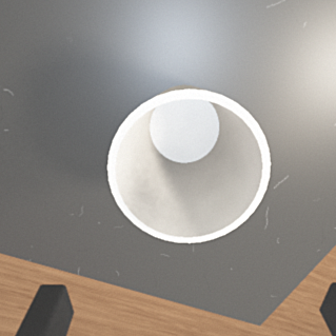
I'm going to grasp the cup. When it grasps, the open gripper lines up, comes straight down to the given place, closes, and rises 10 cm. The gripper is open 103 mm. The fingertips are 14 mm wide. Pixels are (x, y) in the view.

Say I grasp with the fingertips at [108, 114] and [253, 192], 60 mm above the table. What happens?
It's held firmly, and lifts cleanly.
